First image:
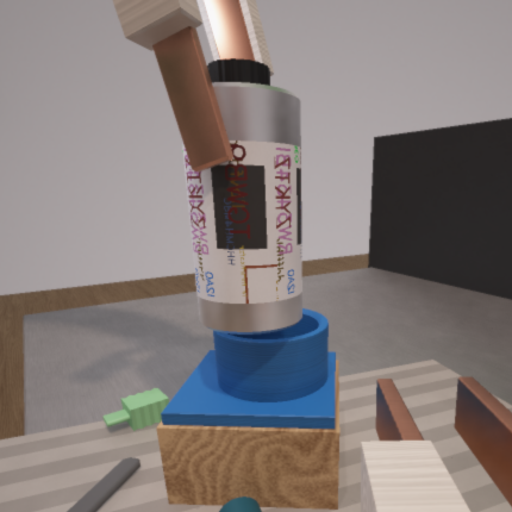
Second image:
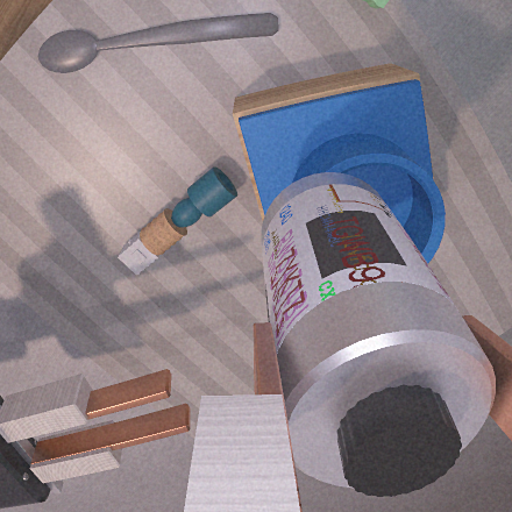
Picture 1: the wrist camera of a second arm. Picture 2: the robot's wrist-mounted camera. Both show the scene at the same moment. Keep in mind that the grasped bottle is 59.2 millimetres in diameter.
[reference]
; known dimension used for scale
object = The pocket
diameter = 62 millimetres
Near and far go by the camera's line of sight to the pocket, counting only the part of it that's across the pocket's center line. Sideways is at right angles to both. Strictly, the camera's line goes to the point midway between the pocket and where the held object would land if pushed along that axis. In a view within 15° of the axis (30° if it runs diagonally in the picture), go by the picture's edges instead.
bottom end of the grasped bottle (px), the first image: [252, 319]
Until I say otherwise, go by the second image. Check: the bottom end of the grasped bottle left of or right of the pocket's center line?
left
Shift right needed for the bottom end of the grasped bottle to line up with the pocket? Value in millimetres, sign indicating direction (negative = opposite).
21
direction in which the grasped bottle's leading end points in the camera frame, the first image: [0.00, 0.94, 0.34]
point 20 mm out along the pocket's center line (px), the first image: [269, 291]
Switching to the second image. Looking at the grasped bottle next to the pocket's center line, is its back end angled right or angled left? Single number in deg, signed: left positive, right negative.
-1
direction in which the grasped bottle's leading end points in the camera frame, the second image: [-0.01, -0.51, 0.86]
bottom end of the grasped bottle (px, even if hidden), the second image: [326, 233]
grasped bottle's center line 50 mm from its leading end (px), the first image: [247, 231]
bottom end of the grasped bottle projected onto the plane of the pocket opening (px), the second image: [323, 225]
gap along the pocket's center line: 9 mm
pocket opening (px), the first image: [271, 321]
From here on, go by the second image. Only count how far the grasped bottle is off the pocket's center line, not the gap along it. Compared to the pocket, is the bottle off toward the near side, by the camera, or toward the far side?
Toward the near side, 12 mm.
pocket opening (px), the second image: [373, 229]
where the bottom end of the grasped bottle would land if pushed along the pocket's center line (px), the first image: [252, 333]
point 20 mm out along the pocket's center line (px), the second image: [383, 248]
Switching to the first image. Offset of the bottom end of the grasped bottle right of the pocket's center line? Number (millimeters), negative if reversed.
-12
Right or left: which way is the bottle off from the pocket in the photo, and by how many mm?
Left, 12 mm
